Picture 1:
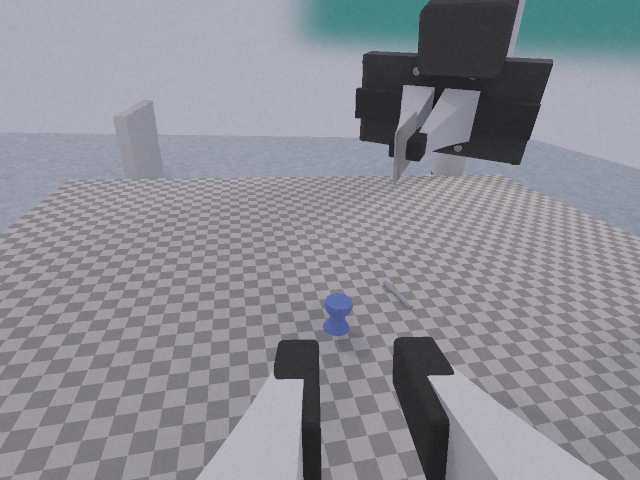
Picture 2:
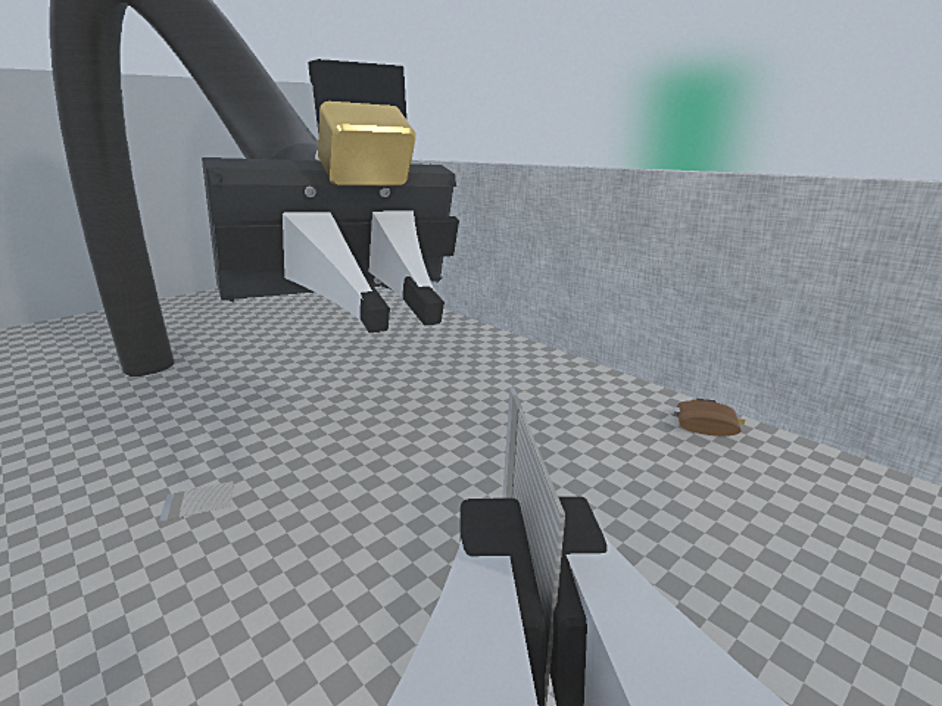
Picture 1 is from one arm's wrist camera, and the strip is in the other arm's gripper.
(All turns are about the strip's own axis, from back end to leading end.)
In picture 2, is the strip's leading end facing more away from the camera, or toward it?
away
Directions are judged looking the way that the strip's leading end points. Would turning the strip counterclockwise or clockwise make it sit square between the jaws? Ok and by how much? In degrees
4° counterclockwise
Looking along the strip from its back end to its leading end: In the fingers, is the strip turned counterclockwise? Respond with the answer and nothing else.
no
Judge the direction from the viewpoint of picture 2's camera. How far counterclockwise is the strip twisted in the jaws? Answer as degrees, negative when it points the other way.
-4
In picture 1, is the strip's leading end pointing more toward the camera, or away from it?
toward
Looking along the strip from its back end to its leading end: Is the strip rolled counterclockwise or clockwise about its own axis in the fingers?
clockwise
